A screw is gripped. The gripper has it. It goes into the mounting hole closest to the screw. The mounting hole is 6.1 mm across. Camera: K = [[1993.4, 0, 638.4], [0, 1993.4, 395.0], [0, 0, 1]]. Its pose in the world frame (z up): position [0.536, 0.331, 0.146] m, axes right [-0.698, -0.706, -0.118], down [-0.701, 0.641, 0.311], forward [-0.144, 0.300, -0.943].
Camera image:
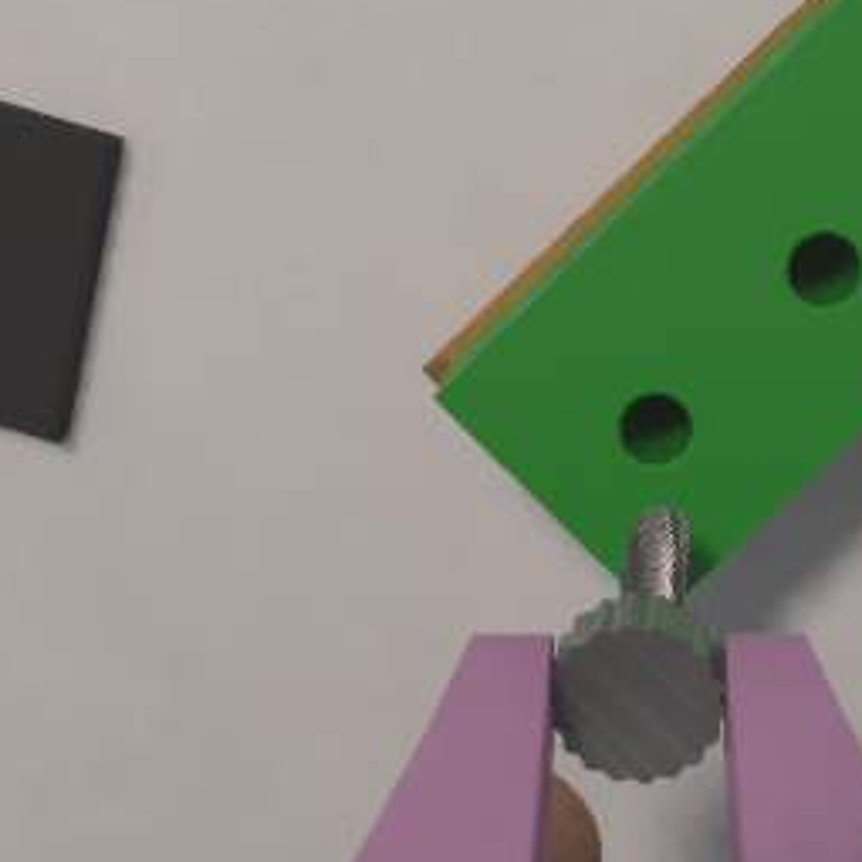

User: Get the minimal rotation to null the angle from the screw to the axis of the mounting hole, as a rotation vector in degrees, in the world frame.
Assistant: [8, 3, 1]
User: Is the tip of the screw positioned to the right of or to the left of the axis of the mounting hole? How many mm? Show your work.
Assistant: Leading end at x=660, y=534, mounting hole at x=656, y=431
Gap along the axis ≈ 9.3 mm
Pushed straight in, it lands at x=660, y=503
Its miss has a component of 4.8 px right
Scale that way ≈ 11.93 px/mm
Offset = 4.8 / 11.93 = 0.4 mm
Answer: 0.4 mm right
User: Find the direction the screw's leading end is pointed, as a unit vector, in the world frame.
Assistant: [0.06, 0.01, -1.00]
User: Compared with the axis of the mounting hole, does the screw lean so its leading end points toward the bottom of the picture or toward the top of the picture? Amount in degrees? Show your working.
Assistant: Leading end at x=660, y=534
20 mm back along its center line: x=644, y=651
If it were straight, that would be at x=660, y=614
The difference has a component of 38.4 px toward the bottom of the picture
At about 13.6 px/mm, that's 38.4 / 13.6 = 2.8 mm
Its tail end leans asin(2.8 / 20) = 8° that way, so its leading end points toward the top of the picture
Answer: 8 deg up
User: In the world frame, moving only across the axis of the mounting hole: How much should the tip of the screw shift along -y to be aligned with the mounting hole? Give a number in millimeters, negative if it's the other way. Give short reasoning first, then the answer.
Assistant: Move right ≈ -0.4 mm, along [-0.70, -0.71, -0.11]
Move toward the bottom of the picture ≈ -6.2 mm, along [-0.72, 0.69, 0.11]
y: -0.4 × -0.71 + -6.2 × 0.69 = -4.0 mm
Answer: 4.0
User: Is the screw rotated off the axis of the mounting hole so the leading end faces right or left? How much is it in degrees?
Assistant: 3 deg right
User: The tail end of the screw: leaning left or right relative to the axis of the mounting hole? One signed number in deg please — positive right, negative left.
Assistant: -3
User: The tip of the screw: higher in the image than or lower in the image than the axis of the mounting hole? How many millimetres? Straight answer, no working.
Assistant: 6.2 mm lower
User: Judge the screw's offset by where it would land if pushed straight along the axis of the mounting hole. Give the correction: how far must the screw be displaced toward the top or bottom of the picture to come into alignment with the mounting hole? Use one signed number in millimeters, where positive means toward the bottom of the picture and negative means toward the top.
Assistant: -6.2 mm
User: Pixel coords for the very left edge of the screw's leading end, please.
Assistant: x=630, y=533
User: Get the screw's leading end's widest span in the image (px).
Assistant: 60
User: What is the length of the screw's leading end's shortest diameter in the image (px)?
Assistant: 55
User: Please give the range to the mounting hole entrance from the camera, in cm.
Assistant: 16.6 cm
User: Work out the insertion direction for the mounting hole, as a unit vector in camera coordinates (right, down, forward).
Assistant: [0.01, -0.21, 0.98]
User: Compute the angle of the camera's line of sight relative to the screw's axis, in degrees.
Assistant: 25
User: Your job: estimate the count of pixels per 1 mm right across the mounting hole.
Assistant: 12.0
